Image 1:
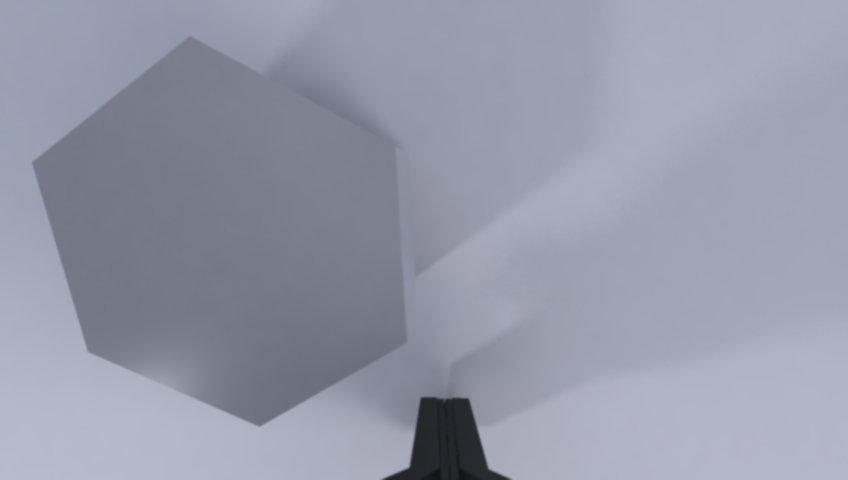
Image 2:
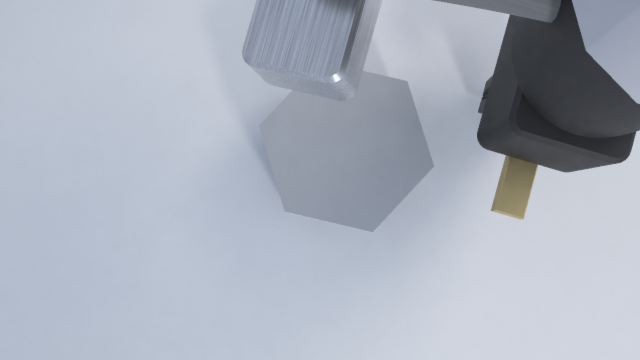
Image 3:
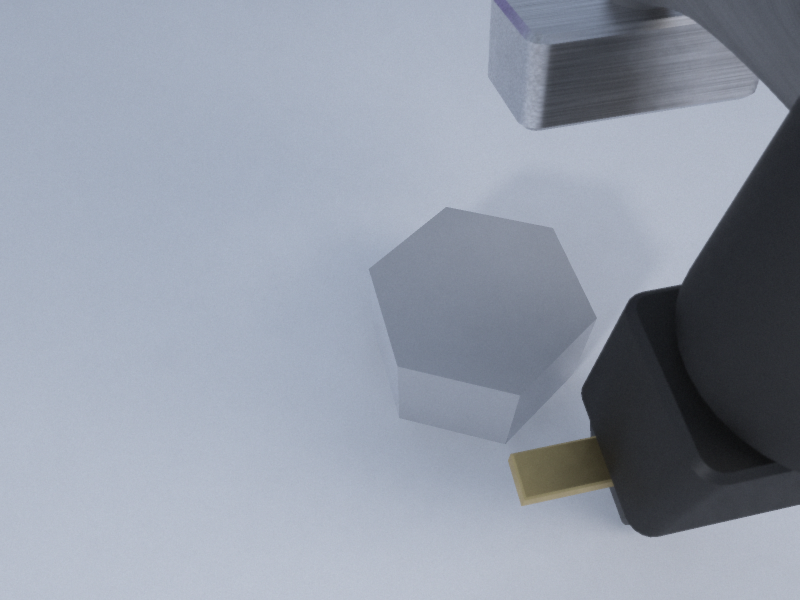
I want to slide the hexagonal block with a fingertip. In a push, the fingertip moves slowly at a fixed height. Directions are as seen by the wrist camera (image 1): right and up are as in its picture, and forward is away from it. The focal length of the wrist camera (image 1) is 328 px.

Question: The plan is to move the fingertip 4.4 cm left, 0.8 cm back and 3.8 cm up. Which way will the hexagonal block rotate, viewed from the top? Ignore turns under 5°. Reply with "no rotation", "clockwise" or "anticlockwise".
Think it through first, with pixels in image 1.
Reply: The push goes from (443, 427) to (288, 308).
In image 1, it goes mostly left.
The center of mass is at (276, 235). Projected to the push's height, it's at (295, 227).
The push's line passes below the center of mass.
Pushing left, below the center of mass, turns it clockwise.
Answer: clockwise

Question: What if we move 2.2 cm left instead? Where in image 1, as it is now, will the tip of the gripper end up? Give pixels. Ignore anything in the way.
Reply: (371, 427)
